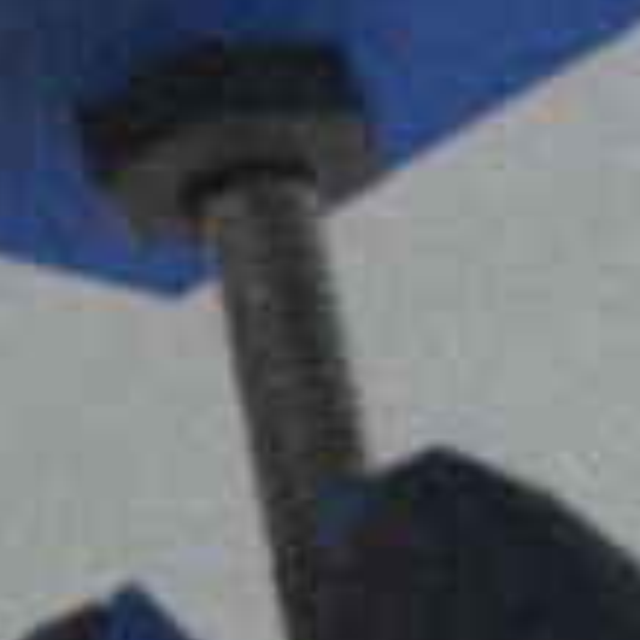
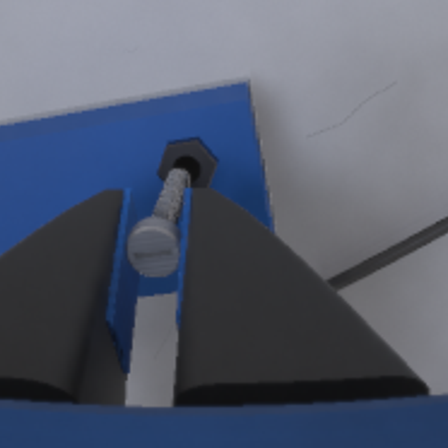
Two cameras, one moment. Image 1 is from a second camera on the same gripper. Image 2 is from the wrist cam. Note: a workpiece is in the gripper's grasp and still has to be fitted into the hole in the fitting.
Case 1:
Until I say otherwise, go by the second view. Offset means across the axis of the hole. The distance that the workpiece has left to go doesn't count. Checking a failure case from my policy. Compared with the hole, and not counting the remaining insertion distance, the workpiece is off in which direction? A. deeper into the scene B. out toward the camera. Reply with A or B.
A

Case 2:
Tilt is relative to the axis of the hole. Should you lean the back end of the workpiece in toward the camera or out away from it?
toward

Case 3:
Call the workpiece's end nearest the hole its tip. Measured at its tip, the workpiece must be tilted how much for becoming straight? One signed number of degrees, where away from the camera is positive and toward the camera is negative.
+5°

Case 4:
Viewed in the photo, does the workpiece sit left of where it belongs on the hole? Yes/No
Yes

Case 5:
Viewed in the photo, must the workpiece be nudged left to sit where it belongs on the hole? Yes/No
No
